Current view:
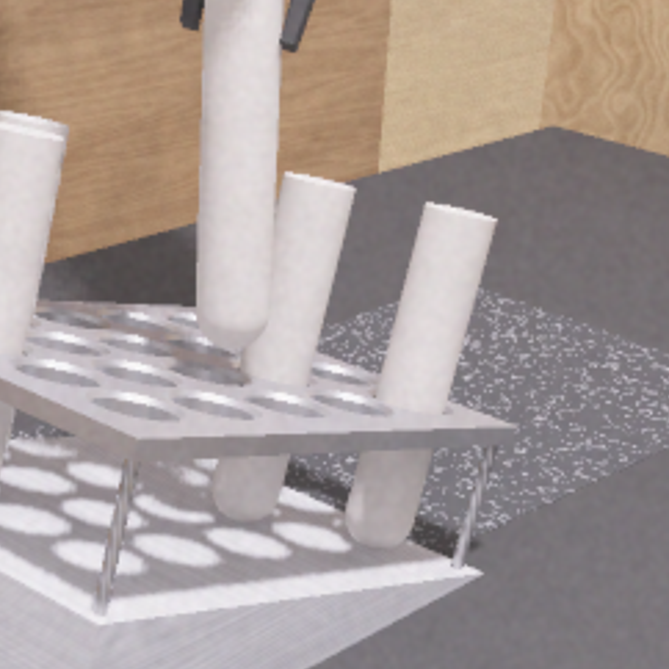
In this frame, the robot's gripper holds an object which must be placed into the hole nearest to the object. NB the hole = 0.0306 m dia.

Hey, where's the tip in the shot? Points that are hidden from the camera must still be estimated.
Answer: [231, 347]
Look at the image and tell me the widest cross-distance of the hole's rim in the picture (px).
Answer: 82
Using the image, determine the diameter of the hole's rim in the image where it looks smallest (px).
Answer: 15
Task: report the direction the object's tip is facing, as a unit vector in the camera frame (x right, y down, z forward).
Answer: [-0.01, 0.93, 0.36]
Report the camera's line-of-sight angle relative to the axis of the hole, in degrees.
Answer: 79
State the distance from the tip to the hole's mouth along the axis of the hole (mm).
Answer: 11.1
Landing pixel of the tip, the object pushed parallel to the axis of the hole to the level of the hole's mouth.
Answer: [224, 376]
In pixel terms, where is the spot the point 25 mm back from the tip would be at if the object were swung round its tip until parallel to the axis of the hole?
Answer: [246, 280]
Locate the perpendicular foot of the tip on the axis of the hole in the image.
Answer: [214, 343]
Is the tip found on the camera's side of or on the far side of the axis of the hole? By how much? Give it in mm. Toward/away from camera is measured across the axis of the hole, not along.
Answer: Hard to tell from this view: probably between 11.0 mm to the camera's side and 11.0 mm to the far side. A closer look or another angle would help.
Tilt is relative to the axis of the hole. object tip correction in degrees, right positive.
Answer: -11
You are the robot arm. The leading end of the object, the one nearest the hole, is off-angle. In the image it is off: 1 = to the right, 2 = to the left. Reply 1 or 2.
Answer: 1
